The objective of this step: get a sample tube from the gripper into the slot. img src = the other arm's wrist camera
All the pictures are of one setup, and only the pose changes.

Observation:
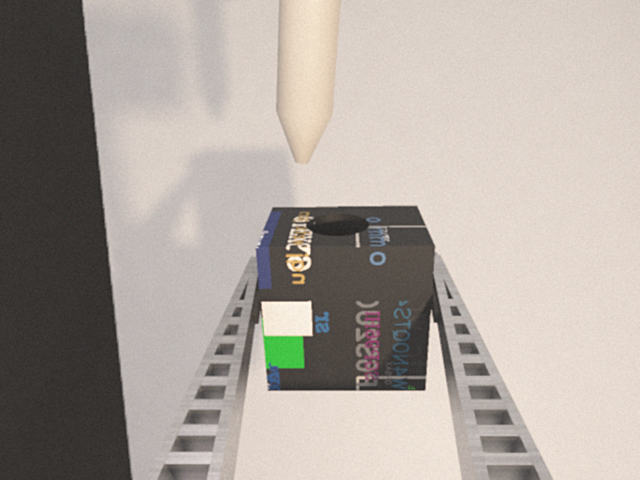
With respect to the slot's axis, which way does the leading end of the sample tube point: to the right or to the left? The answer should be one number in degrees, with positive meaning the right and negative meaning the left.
-5

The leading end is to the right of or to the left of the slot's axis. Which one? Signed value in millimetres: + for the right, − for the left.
-11.4

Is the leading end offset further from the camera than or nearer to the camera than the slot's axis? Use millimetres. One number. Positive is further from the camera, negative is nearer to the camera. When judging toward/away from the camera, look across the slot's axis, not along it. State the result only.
10.6
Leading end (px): (301,162)
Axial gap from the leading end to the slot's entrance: 18.9 mm

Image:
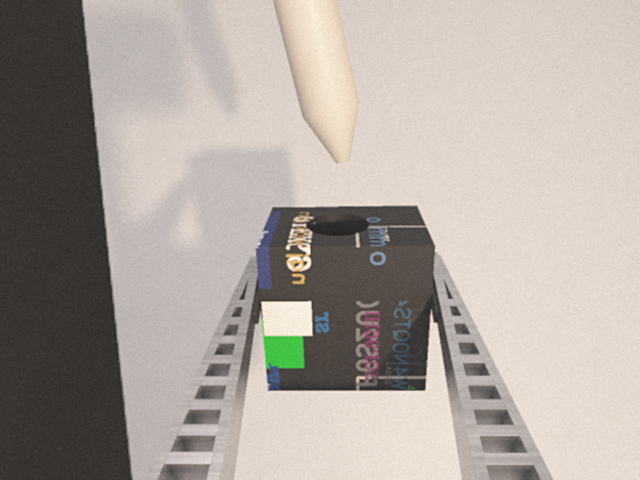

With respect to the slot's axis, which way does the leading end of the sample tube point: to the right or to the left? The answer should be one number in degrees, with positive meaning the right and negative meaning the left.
13

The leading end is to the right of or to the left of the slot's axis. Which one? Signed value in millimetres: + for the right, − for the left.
2.0

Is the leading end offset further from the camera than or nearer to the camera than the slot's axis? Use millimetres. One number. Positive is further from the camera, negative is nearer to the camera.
2.9
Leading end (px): (342,161)
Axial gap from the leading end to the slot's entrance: 20.7 mm

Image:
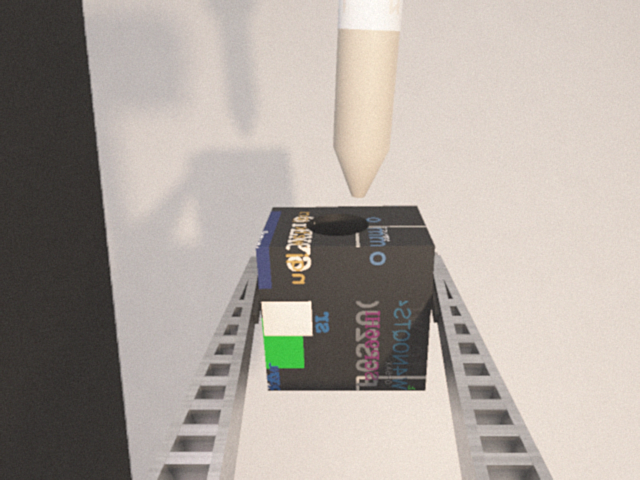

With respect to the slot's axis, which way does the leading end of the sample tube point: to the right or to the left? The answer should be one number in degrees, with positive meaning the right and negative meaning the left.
-3

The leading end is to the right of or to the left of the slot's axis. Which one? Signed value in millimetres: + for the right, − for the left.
7.0

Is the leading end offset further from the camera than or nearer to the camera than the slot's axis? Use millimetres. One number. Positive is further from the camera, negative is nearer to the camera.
5.4
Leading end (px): (358,195)
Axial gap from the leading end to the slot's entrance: 8.2 mm

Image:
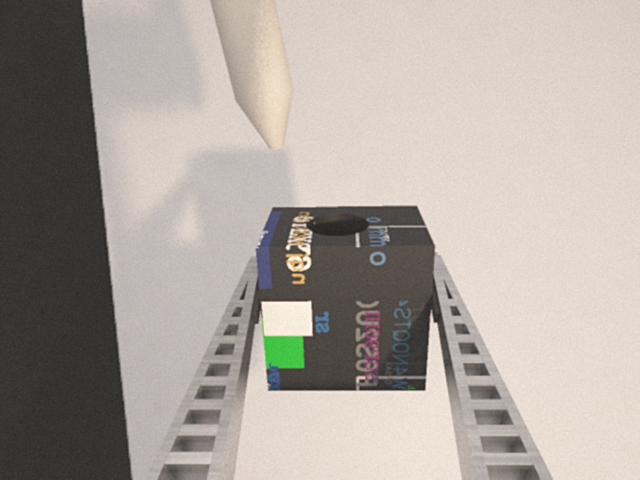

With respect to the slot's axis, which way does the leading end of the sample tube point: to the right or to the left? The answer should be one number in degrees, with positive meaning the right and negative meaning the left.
10

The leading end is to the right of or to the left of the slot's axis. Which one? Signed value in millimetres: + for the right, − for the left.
-18.9

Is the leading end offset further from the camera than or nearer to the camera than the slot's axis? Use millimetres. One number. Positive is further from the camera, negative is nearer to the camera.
4.5
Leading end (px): (276,147)
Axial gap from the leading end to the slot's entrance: 25.4 mm

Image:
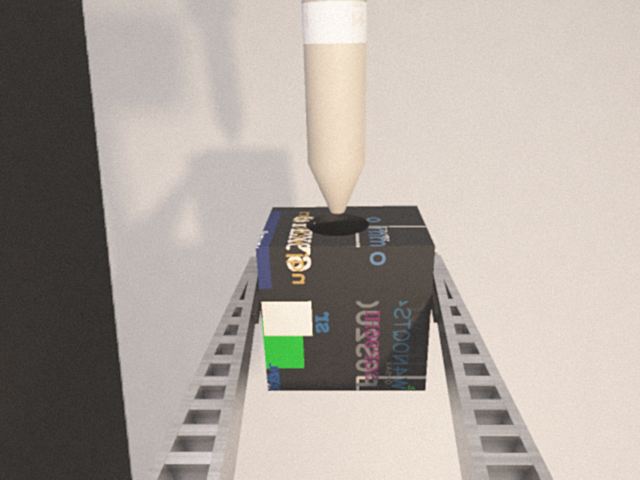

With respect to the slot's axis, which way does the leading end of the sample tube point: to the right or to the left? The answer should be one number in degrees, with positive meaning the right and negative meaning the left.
0

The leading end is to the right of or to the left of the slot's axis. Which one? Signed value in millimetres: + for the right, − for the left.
0.0

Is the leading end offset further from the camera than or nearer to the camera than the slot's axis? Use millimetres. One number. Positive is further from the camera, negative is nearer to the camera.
0.0
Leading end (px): (337,211)
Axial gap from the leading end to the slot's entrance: 4.6 mm

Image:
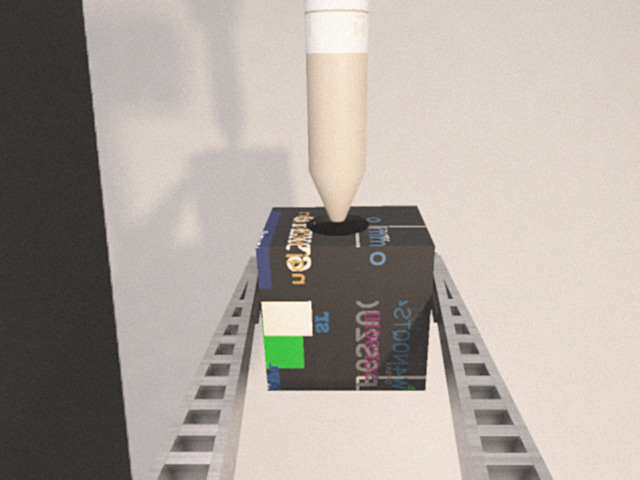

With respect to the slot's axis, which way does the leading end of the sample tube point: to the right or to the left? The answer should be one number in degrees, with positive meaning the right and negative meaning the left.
-1

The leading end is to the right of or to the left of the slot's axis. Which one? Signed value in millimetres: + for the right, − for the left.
0.0

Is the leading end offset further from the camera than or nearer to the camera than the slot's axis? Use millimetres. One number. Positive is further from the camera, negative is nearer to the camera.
-0.2
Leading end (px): (337,219)
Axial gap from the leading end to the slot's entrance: 1.8 mm

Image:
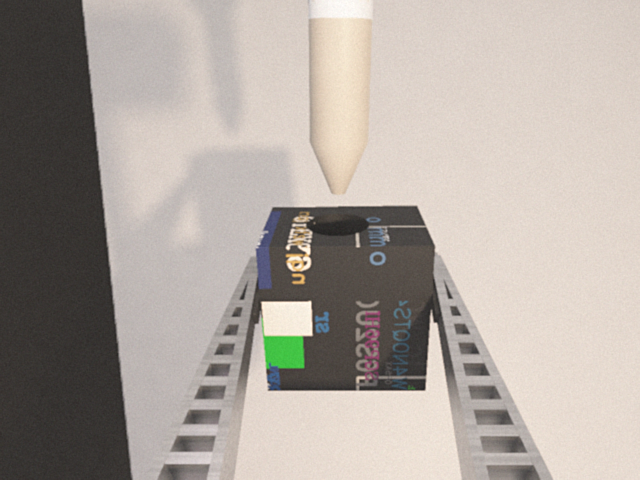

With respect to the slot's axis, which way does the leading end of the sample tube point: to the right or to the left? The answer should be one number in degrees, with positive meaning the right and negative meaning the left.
-1

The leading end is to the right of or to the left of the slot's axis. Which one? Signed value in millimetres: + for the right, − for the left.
0.4

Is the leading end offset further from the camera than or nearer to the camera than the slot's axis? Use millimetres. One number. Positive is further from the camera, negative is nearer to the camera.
0.3
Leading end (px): (338,192)
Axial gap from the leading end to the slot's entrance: 10.8 mm

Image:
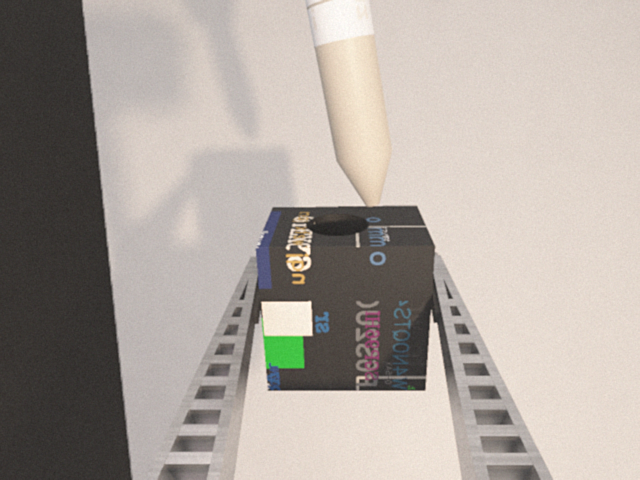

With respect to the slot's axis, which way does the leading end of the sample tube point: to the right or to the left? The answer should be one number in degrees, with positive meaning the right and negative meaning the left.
10

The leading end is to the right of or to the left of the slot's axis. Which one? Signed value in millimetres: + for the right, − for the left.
11.7

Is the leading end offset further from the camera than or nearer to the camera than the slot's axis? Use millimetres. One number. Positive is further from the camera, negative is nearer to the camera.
3.1
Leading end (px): (372,204)
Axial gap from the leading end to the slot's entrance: 5.9 mm
